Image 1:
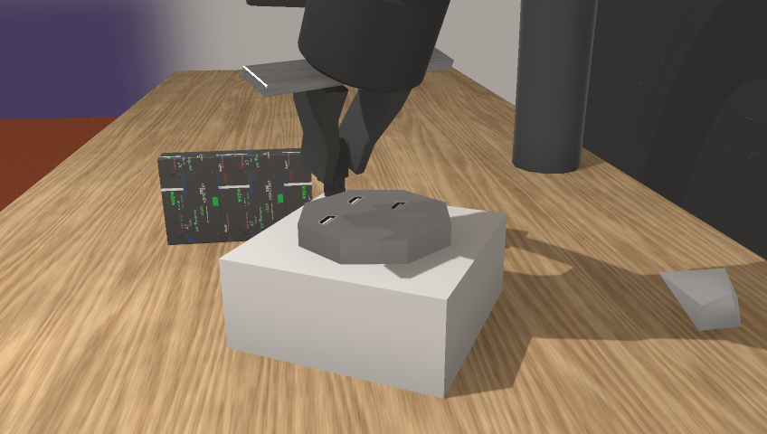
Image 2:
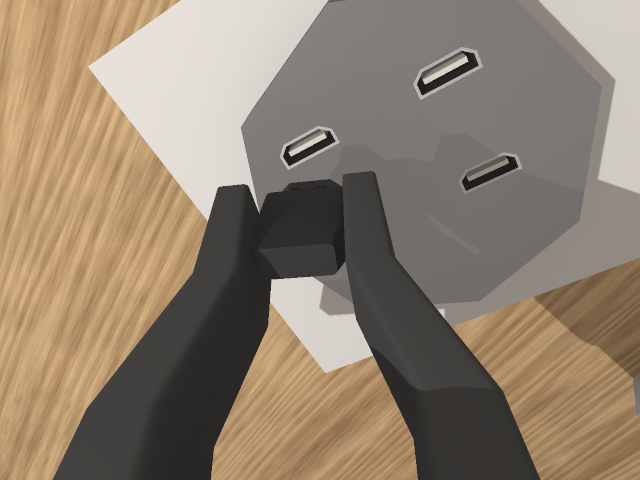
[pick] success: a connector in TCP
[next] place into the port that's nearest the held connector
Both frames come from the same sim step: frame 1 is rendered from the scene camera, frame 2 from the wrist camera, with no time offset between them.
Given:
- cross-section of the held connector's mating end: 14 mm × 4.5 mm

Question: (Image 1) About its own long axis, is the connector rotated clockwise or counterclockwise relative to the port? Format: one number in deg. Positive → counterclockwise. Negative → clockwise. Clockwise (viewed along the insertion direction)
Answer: -22
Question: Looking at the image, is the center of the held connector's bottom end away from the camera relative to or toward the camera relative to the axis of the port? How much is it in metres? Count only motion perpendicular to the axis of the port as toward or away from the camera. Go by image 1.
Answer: toward, 0.0027 m
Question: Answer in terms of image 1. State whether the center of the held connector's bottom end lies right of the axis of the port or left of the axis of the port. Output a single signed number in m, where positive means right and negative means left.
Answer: +0.0044
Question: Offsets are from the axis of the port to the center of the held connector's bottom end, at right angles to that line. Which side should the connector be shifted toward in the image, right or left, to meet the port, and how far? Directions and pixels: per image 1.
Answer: Left, 4.4 mm
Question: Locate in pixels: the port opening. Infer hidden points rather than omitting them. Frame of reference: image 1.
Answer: (327, 219)
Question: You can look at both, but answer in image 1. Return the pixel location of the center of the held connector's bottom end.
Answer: (333, 193)
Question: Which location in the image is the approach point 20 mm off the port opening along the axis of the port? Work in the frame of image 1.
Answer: (326, 187)
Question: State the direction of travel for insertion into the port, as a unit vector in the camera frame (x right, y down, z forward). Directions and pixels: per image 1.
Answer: [0.00, 0.94, 0.34]
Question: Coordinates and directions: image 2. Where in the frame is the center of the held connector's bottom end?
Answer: (311, 189)
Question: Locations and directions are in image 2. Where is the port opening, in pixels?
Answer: (307, 146)
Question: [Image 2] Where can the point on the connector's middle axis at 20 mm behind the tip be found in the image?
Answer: (303, 229)
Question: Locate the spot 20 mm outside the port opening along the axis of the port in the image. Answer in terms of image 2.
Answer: (300, 176)
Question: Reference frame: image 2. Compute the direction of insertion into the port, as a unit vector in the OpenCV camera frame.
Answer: [0.06, -0.52, 0.85]
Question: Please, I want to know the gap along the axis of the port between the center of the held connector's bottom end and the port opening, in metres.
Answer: 0.0171 m
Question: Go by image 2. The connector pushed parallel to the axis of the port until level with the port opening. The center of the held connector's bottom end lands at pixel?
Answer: (315, 162)
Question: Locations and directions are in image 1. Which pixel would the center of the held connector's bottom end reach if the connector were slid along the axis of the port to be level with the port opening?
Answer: (334, 220)
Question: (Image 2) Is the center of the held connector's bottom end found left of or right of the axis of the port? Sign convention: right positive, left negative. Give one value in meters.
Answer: +0.0031
